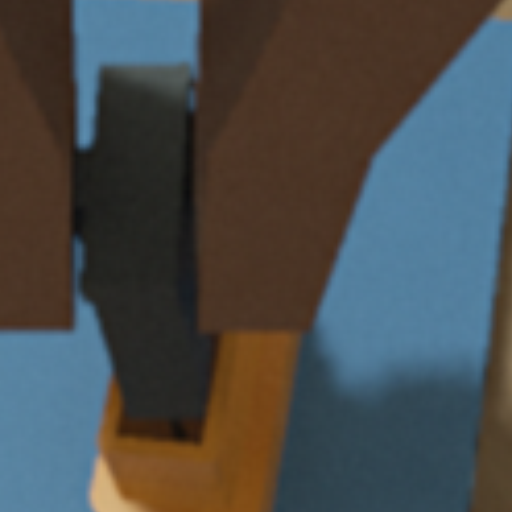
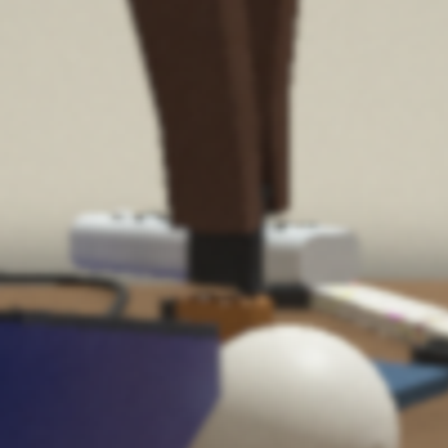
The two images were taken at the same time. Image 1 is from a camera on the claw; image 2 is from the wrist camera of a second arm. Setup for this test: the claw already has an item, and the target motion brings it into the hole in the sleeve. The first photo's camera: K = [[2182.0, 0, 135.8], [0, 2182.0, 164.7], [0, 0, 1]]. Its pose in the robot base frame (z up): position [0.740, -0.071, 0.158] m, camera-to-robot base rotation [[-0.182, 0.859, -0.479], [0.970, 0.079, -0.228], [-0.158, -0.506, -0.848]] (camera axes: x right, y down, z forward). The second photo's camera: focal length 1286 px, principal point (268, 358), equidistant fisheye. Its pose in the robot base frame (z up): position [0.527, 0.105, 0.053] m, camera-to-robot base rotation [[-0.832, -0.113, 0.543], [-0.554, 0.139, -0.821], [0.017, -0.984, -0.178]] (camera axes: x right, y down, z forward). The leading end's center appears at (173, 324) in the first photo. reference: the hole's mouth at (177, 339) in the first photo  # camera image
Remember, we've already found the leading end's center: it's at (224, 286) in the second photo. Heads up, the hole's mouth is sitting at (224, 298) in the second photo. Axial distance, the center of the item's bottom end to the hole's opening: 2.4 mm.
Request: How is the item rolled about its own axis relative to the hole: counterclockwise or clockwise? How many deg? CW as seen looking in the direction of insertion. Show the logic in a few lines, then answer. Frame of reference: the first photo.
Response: Across its leading end, its midline runs from (135, 324) to (212, 324)
Matched to the hole, that would run from (135, 319) to (211, 328)
So it's rolled about 7° counterclockwise
Final answer: Counterclockwise, 7 degrees
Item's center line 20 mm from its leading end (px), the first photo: (136, 176)
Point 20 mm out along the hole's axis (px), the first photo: (133, 202)
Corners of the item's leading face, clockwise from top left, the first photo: (142, 232), (217, 232), (206, 420), (127, 420)
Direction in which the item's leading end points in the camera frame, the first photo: [0.13, 0.53, 0.84]
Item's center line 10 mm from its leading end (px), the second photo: (225, 237)
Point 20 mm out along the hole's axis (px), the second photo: (225, 198)
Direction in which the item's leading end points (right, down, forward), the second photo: [-0.03, 0.98, 0.21]
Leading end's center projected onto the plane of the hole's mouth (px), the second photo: (224, 298)
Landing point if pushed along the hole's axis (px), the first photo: (178, 338)

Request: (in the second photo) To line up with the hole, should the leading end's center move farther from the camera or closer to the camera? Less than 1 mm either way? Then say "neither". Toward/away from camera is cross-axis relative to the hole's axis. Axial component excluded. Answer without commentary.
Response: neither
